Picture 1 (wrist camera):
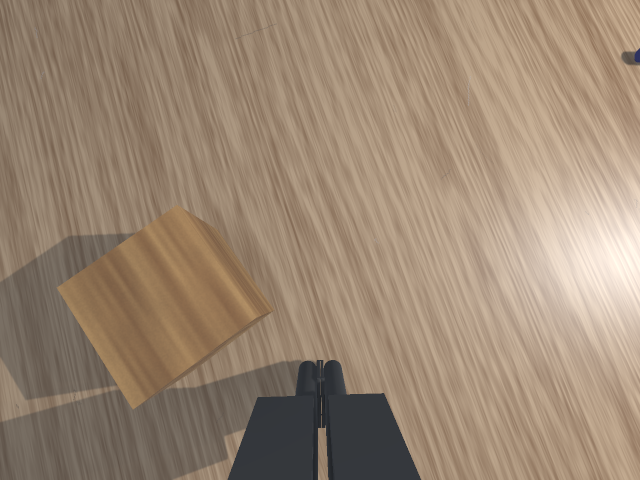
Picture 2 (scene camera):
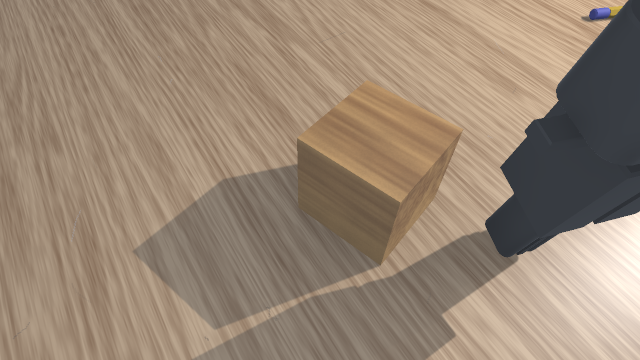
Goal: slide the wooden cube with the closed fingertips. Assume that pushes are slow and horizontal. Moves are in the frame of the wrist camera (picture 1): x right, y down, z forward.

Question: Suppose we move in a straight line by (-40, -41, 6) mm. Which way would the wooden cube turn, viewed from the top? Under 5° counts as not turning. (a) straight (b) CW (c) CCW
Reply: c

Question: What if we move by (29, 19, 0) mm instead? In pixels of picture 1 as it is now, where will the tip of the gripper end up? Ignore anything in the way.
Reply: (382, 421)
